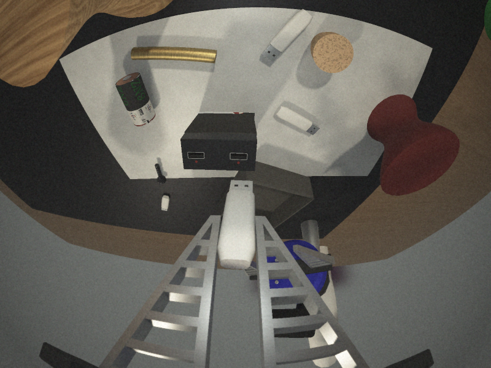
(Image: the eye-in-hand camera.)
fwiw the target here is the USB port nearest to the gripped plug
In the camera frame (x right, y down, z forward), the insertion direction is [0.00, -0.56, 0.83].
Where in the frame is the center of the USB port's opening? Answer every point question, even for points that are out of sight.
[238, 156]

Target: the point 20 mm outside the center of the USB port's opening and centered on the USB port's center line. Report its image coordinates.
[238, 170]

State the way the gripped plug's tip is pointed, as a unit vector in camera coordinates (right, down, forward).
[0.04, -0.52, 0.85]

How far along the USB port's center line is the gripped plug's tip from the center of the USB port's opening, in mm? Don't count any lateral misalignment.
44 mm

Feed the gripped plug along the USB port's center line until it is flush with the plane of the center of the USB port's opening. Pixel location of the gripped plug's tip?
[242, 150]

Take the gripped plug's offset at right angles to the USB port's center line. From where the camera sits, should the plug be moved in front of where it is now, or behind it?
behind

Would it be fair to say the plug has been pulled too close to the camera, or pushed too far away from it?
pulled

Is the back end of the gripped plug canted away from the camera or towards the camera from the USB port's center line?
towards

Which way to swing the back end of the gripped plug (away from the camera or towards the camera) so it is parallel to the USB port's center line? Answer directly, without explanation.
away

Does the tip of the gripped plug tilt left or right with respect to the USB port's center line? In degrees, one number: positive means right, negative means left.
2

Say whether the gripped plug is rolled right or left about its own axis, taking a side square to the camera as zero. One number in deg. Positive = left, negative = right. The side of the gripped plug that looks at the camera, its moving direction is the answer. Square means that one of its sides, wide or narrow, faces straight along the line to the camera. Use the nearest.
3
